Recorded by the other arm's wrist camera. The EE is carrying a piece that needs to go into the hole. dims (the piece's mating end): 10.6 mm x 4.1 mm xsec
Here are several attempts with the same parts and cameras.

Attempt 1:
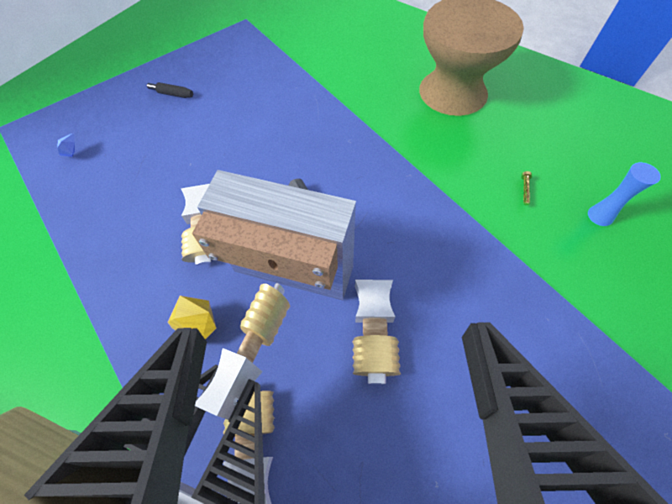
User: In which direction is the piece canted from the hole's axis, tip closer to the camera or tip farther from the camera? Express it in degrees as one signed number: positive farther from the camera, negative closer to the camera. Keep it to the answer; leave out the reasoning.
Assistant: -2
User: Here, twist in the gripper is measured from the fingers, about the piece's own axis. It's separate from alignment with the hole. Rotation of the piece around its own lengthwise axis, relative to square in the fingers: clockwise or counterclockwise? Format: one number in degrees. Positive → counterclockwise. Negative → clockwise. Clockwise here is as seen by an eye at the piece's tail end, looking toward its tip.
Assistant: 10
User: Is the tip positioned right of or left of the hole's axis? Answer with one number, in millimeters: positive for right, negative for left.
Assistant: 8

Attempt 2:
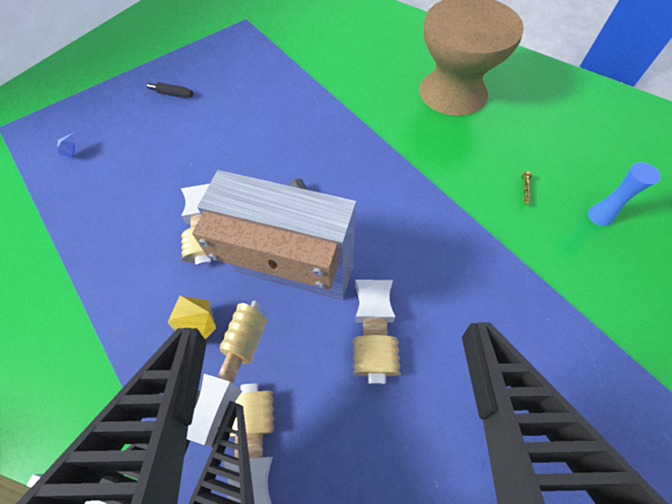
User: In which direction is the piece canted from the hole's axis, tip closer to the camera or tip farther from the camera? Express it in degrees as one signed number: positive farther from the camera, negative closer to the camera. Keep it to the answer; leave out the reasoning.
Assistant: 0
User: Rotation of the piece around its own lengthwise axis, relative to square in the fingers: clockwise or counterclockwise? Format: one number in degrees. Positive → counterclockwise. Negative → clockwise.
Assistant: 0
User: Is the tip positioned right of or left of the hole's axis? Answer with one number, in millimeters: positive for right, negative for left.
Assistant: 0

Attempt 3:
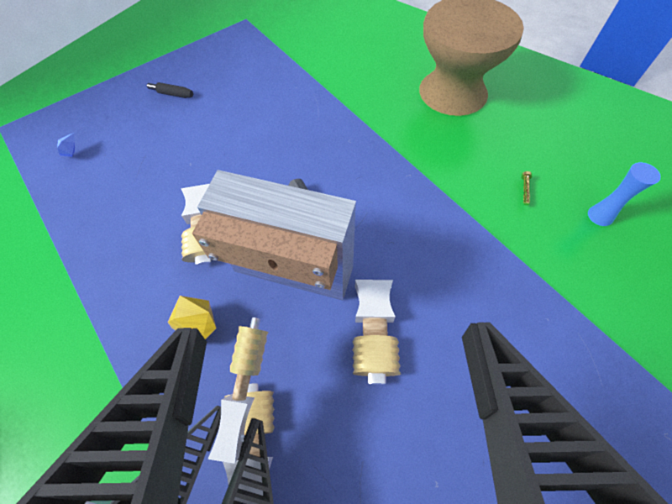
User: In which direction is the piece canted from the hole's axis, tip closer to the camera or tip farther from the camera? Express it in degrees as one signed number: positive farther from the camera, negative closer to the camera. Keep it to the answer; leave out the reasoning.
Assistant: -11
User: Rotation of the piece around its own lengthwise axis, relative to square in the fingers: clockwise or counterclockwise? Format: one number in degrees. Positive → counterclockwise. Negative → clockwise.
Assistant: 14
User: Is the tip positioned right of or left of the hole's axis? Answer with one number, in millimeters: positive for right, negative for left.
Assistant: 2

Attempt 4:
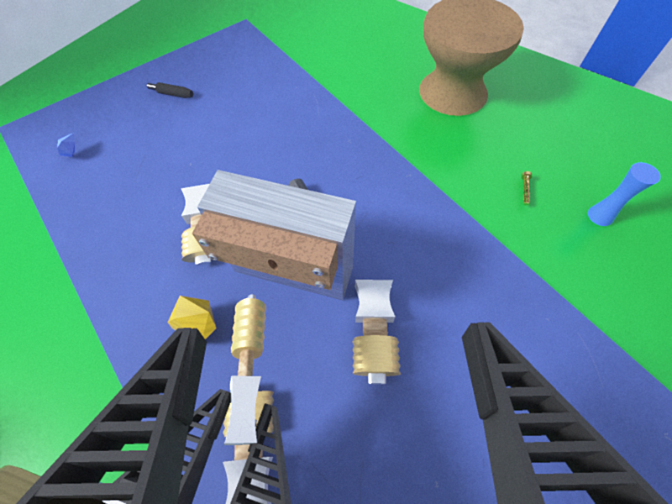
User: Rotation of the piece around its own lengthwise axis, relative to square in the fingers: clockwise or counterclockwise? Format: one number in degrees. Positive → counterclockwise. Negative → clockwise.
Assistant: -16
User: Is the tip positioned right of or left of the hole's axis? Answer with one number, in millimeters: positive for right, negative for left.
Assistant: -3

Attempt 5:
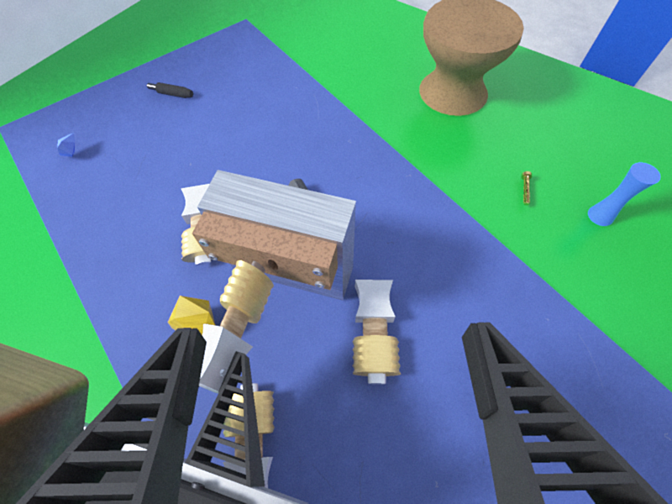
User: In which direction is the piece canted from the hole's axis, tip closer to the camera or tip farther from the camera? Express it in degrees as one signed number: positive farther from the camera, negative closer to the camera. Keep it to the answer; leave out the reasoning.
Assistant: 1
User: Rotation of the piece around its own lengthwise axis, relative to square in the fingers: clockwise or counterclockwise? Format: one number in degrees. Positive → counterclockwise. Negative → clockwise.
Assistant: 18
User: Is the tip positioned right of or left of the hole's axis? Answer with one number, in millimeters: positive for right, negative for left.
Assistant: -6

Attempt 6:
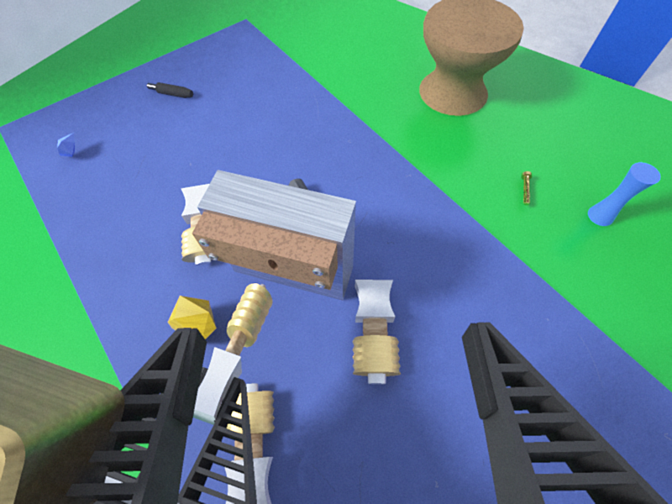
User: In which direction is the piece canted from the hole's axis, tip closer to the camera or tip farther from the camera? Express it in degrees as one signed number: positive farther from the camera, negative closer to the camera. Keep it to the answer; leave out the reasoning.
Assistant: 7
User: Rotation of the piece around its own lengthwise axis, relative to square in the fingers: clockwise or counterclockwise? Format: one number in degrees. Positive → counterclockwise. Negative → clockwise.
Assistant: -10
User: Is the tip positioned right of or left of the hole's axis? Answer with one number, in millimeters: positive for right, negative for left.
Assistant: 0
